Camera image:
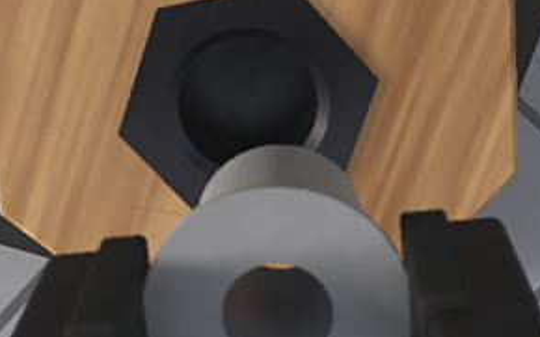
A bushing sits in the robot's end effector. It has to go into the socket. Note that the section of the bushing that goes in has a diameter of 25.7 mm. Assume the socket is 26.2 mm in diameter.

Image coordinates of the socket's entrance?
x=248, y=107
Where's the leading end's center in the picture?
x=280, y=224
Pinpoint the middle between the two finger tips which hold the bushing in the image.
x=279, y=291
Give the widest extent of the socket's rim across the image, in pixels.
142
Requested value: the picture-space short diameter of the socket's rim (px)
135
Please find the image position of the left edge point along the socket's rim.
x=177, y=109
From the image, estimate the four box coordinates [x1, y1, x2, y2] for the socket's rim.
[177, 38, 318, 174]
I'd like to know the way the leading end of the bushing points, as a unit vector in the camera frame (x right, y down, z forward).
[0.00, -0.27, 0.96]
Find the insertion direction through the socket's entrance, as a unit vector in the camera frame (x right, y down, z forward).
[-0.04, -0.27, 0.96]
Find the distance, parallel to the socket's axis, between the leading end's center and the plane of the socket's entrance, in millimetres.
41.2 mm
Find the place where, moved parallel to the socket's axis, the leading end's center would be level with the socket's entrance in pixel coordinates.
x=275, y=143
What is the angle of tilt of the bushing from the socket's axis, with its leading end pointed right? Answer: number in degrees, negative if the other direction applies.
2
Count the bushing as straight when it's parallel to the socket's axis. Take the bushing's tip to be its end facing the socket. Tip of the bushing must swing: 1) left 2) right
1
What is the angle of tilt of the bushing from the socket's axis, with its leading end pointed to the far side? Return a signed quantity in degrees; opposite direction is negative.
0
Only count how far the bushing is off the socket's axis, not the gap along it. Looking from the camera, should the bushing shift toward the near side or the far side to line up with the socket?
Near side
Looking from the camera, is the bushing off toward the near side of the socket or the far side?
Far side
